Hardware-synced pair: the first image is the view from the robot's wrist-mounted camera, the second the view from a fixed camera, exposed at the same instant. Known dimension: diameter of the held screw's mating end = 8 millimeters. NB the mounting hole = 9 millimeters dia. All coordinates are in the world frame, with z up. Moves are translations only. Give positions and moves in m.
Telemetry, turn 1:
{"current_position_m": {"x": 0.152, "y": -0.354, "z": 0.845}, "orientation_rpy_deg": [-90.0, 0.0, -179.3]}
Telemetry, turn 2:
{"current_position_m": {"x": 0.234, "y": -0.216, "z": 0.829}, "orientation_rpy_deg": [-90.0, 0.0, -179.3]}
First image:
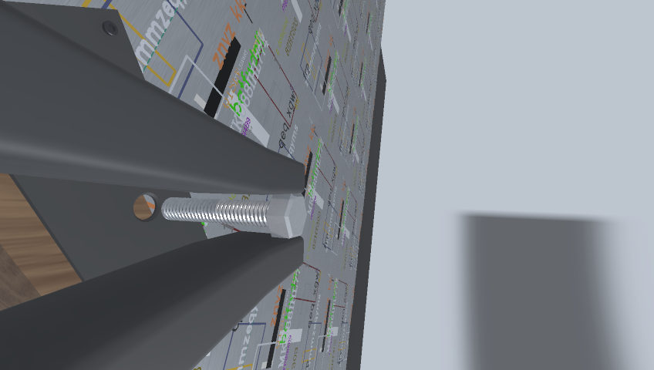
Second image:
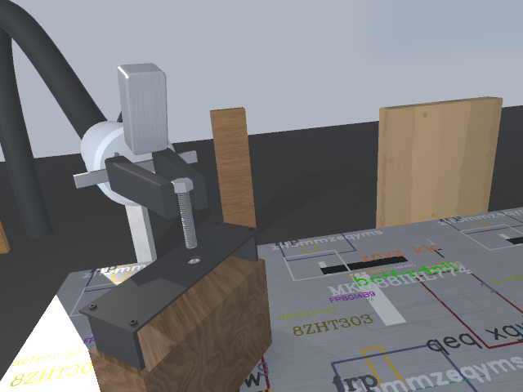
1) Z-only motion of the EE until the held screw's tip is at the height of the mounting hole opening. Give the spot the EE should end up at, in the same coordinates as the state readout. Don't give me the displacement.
{"x": 0.234, "y": -0.216, "z": 0.818}

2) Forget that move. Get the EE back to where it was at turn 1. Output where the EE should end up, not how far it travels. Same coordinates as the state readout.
{"x": 0.152, "y": -0.354, "z": 0.845}
